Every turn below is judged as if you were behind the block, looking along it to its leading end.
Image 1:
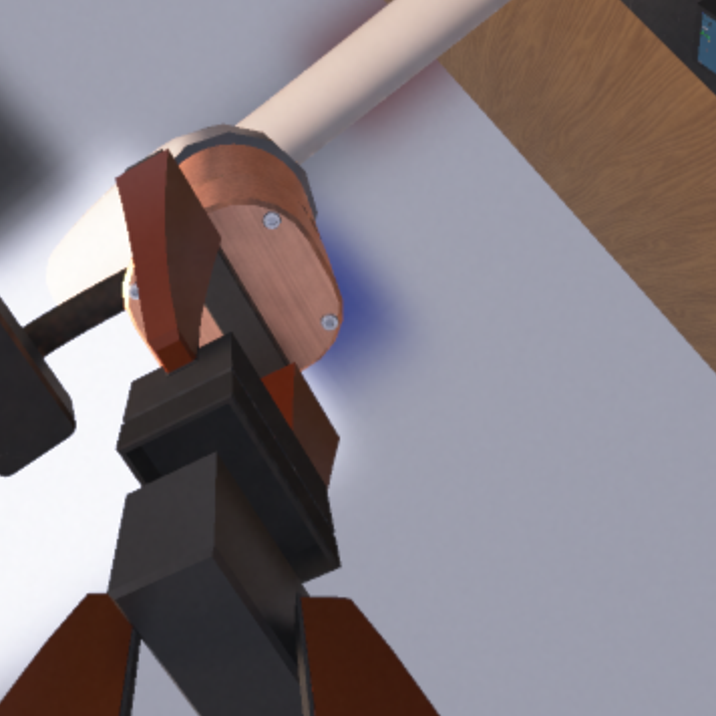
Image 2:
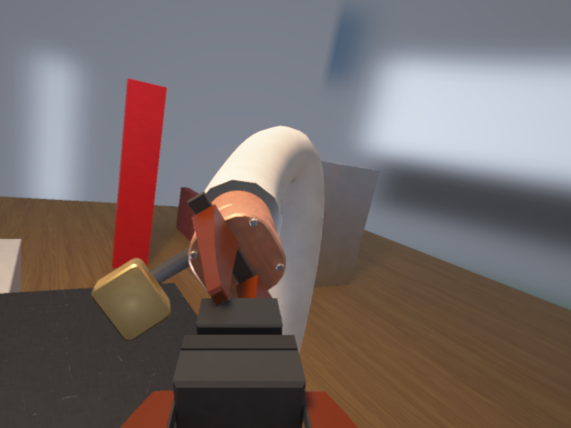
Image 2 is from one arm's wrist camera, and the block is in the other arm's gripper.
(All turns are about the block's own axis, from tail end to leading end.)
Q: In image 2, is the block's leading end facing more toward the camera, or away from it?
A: toward
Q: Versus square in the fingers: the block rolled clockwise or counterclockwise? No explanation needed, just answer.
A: counterclockwise
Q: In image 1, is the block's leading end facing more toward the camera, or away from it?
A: away
